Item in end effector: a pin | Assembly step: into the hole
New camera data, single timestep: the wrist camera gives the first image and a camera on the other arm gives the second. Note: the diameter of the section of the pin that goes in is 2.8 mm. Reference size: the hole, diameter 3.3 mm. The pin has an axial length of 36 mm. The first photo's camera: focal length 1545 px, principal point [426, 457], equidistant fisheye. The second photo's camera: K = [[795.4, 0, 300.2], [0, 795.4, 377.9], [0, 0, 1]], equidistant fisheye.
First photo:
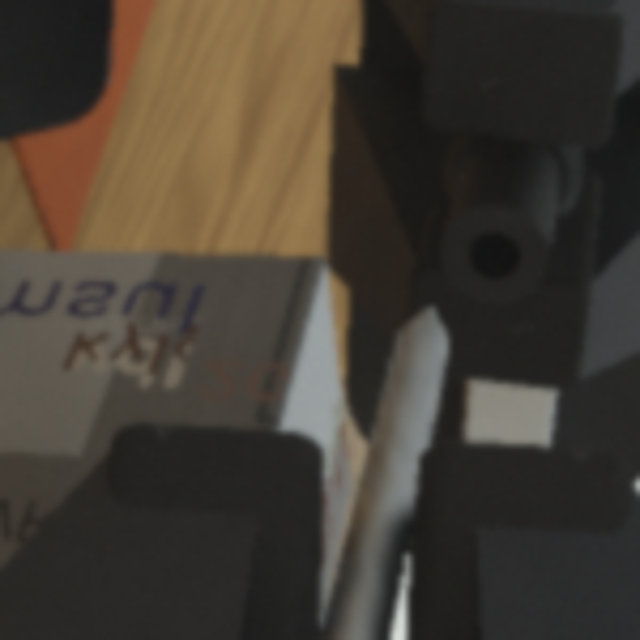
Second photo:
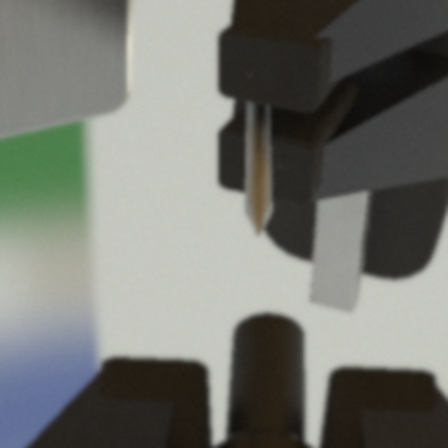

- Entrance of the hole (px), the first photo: [494, 255]
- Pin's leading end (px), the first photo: [430, 310]
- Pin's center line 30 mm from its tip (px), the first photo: [357, 630]
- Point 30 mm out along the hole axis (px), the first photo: [432, 528]
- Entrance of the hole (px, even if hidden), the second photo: [268, 337]
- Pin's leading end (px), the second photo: [258, 235]
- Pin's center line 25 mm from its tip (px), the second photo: [258, 109]
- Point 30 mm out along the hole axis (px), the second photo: [276, 150]
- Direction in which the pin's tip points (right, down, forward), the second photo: [0.04, 0.76, -0.64]
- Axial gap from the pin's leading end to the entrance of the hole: 11.2 mm
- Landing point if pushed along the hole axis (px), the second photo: [253, 317]
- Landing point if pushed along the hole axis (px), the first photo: [453, 229]

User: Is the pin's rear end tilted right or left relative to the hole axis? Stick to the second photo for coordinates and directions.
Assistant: Left

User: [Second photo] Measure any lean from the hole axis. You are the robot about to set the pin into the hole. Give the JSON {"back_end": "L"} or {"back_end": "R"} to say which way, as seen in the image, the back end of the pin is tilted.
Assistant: {"back_end": "L"}

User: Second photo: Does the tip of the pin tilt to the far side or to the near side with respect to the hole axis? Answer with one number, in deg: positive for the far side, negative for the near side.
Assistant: -2

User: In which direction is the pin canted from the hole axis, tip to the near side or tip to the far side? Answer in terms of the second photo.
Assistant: Near side

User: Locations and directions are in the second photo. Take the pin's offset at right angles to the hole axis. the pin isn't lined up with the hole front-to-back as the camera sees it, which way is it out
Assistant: forward, toward the camera

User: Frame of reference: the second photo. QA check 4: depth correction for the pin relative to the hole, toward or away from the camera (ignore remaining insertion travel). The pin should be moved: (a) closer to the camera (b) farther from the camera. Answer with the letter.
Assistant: b
